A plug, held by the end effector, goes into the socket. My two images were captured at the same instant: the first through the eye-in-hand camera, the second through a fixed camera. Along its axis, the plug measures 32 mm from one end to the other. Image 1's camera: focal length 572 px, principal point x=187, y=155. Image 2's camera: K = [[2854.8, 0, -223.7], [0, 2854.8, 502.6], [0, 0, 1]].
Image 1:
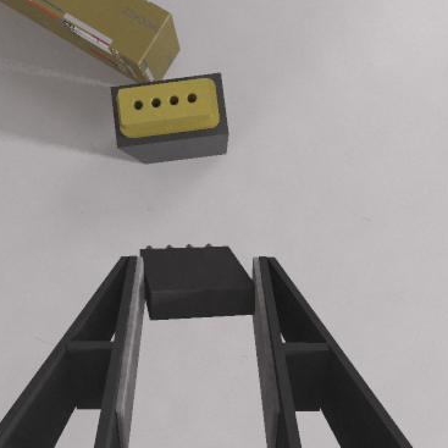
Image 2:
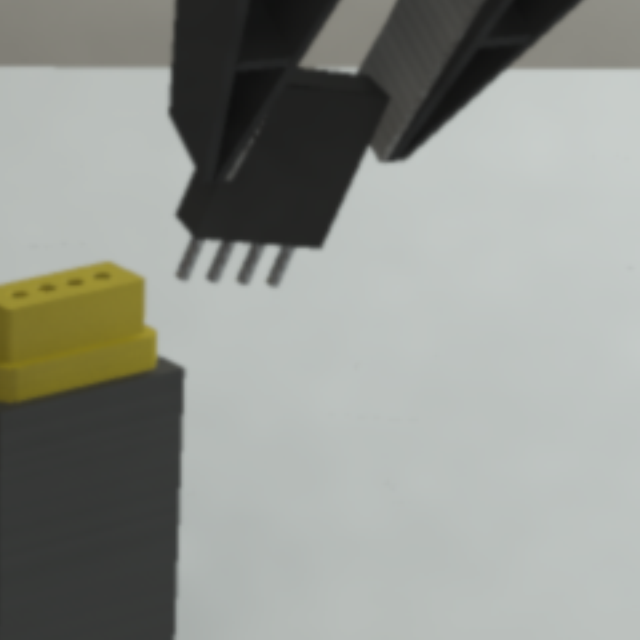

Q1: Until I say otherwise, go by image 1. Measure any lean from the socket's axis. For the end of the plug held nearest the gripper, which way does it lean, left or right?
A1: right
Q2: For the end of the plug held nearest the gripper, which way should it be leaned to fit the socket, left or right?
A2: left
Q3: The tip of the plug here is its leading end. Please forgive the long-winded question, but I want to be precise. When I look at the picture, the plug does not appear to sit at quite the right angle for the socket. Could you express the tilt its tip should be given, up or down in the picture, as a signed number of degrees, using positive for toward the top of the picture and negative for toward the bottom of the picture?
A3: -16°
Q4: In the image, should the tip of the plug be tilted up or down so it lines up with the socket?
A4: down
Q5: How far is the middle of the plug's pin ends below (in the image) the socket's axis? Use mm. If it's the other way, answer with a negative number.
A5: 39.9
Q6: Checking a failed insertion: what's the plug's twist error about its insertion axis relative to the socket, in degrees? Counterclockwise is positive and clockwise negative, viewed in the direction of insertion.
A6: -7°
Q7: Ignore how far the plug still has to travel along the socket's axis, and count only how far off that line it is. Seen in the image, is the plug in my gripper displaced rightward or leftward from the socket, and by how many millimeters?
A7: Rightward, 5.0 mm
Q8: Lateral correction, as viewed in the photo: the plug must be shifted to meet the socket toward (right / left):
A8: Left
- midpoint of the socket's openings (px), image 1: x=164, y=101
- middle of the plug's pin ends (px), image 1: x=179, y=248
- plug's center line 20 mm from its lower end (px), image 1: x=193, y=279
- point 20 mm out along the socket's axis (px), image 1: x=156, y=86
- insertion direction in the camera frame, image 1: [0.06, 0.09, 0.99]
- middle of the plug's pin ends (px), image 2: x=227, y=280
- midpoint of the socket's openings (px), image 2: x=59, y=284
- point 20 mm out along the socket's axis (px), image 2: x=61, y=158
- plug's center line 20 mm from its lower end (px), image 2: x=281, y=157
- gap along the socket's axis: 12.4 mm
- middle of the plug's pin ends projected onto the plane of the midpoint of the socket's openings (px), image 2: x=223, y=363
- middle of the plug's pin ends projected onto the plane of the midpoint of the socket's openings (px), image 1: x=182, y=245
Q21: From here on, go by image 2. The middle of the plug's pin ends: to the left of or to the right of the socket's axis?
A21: right
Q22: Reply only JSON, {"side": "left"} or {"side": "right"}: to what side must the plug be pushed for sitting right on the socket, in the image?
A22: {"side": "left"}
